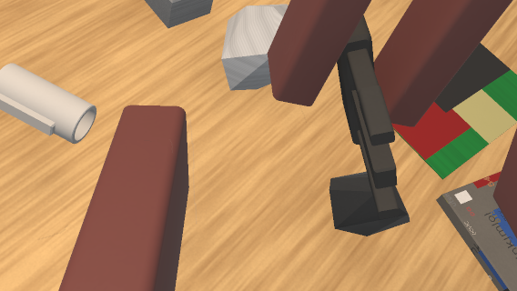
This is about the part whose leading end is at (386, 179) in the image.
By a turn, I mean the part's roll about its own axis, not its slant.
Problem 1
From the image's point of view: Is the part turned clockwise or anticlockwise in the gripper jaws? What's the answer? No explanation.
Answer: Anticlockwise
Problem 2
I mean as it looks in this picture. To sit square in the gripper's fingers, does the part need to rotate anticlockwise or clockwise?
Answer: Clockwise
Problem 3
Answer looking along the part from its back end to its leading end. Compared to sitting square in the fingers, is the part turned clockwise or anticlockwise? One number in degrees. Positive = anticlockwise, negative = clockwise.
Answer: -31.3
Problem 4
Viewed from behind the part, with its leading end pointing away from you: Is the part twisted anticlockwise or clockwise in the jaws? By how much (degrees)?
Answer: Clockwise, 31.3°
